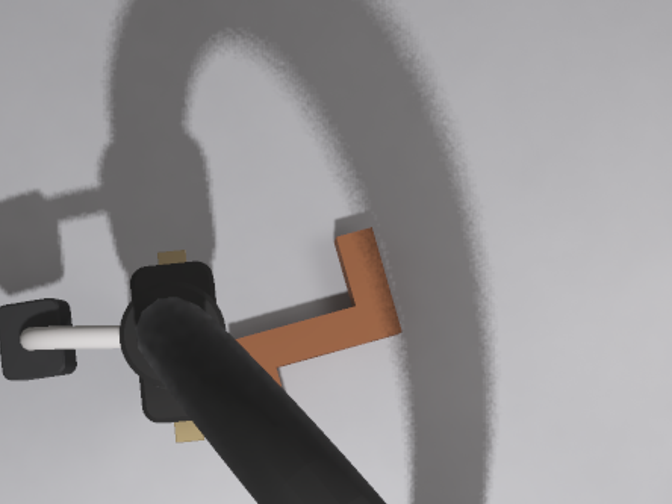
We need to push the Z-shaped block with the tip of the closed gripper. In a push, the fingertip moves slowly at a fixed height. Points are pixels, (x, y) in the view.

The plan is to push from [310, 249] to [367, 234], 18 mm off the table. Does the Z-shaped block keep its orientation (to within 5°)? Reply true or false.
false
